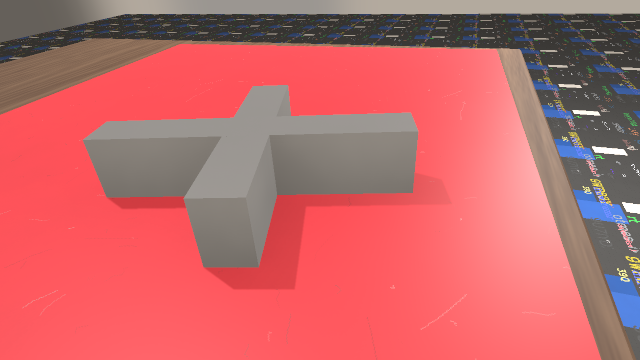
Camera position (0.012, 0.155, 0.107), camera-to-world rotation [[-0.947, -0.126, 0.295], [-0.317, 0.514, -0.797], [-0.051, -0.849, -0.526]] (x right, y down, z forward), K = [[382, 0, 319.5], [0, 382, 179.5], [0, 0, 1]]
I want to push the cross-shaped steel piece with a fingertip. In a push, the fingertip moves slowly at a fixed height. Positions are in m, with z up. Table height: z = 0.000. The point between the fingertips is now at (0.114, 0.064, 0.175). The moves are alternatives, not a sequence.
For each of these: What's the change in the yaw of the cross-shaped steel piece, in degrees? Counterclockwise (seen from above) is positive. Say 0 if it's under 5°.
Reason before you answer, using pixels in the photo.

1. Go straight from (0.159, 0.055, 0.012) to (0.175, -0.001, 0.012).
Center of mass: (255, 156)
Path: (92, 202) to (147, 145)
Looking along the push, its line passes 0.069 m left of the center of mass.
Pushing on the left turns it clockwise.
Answer: -26

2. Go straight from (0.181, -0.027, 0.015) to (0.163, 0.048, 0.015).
Center of mass: (255, 156)
Path: (166, 122) to (96, 189)
Looking along the push, its line passes 0.070 m right of the center of mass.
Pushing on the right turns it counterclockwise.
Answer: 26

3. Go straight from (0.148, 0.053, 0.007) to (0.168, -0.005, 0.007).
Center of mass: (255, 156)
Path: (119, 214) to (164, 151)
Looking along the push, its line passes 0.060 m left of the center of mass.
Pushing on the left turns it clockwise.
Answer: -28

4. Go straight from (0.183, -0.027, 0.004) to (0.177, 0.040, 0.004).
Center of mass: (255, 156)
Path: (168, 137) to (95, 194)
Looking along the push, its line passes 0.078 m right of the center of mass.
Pushing on the right turns it counterclockwise.
Answer: 19

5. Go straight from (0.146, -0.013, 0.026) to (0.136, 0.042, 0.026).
Center of mass: (255, 156)
Path: (196, 118) to (144, 168)
Looking along the push, its line passes 0.040 m right of the center of mass.
Pushing on the right turns it counterclockwise.
Answer: 30
